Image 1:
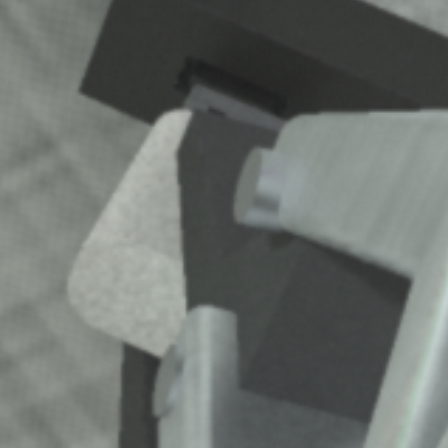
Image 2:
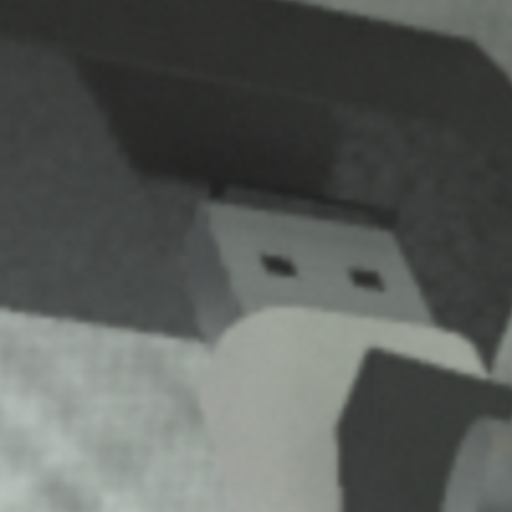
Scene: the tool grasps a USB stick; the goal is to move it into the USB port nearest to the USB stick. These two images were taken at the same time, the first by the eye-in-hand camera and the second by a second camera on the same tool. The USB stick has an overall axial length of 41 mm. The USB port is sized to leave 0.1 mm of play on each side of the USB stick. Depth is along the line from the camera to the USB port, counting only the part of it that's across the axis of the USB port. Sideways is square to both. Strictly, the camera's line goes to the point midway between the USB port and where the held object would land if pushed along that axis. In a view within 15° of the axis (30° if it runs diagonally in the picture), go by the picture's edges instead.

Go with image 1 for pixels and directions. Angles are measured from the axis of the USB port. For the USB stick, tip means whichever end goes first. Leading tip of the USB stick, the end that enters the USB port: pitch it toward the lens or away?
Toward the lens

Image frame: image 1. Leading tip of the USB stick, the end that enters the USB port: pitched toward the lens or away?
Away

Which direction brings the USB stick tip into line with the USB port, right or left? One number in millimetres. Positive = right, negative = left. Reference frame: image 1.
-2.2

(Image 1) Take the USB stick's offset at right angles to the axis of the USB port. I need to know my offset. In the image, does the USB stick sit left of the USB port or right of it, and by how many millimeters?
Right of it, 2.2 mm

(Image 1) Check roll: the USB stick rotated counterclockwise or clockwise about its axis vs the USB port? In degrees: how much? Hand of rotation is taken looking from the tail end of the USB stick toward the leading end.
counterclockwise, 1°

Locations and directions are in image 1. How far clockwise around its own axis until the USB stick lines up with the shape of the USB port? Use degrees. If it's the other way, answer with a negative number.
1

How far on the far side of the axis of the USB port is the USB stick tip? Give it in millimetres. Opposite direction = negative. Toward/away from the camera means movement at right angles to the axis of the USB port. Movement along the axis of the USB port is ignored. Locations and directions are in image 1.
0.4
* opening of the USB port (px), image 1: (231, 94)
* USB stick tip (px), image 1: (240, 122)
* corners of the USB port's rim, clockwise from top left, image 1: (186, 53), (291, 99), (275, 134), (172, 88)
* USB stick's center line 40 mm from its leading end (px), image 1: (164, 300)
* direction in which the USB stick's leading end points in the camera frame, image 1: [0.25, -0.25, 0.94]
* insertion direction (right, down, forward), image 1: [0.30, -0.38, 0.88]
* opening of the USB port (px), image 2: (297, 228)
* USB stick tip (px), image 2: (284, 245)
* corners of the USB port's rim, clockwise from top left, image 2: (214, 175), (402, 210), (376, 280), (189, 246)
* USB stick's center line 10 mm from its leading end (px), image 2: (328, 352)
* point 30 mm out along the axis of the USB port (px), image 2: (478, 505)
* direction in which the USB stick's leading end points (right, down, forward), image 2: [-0.20, -0.53, 0.82]
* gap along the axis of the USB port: 3.9 mm
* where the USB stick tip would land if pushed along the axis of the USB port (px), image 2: (265, 215)
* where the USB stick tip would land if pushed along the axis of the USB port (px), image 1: (248, 105)

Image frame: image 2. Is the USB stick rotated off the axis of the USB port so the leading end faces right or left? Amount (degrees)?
right, 6°

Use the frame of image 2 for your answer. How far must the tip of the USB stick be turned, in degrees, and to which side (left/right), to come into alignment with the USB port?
6 degrees, left
